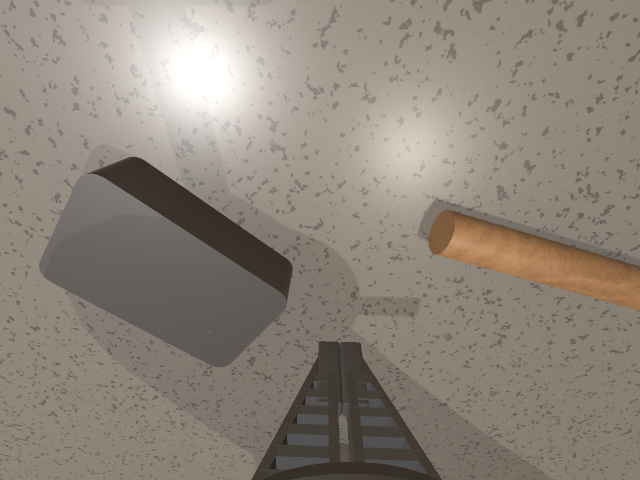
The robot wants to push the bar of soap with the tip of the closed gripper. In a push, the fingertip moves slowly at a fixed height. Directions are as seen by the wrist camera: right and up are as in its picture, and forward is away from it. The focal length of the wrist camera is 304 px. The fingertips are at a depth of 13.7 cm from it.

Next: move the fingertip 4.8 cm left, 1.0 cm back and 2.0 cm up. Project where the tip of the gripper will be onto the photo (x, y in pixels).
(225, 307)

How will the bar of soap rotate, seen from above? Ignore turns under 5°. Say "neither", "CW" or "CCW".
neither
